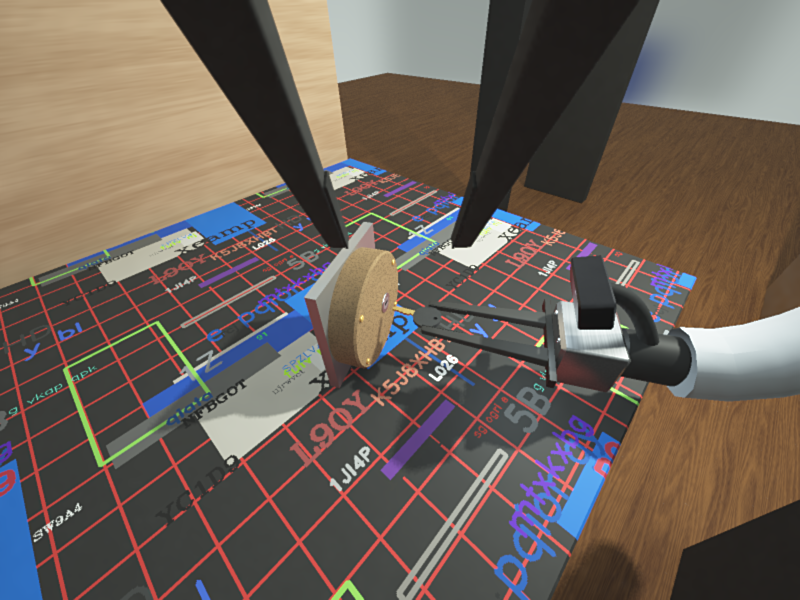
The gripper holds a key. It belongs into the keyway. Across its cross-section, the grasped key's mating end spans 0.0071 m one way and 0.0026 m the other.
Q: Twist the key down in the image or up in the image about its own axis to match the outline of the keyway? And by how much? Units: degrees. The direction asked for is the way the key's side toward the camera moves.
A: Unclear from this view: probably between 22 degrees up and 45 degrees down. I'd look again from closer, or from another side.
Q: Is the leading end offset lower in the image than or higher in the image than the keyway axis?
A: Lower
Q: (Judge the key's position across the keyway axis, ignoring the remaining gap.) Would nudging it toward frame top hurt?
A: No
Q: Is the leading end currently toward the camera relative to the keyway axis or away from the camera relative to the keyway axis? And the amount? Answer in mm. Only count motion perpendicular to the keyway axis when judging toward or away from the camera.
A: Unclear from this view: probably between 16.0 mm toward and 1.0 mm toward. A closer look or another angle would help.
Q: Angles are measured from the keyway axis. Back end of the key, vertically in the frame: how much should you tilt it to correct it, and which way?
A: 3°, up
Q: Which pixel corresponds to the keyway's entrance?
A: (386, 302)
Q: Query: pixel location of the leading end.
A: (392, 308)
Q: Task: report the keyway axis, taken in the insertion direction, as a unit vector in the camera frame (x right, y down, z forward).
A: [-0.95, -0.19, 0.24]
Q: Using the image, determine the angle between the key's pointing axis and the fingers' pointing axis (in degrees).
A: 8 degrees
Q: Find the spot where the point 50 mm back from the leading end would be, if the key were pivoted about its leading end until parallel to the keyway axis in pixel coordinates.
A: (441, 318)
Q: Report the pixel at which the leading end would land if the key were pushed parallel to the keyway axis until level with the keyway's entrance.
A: (383, 306)
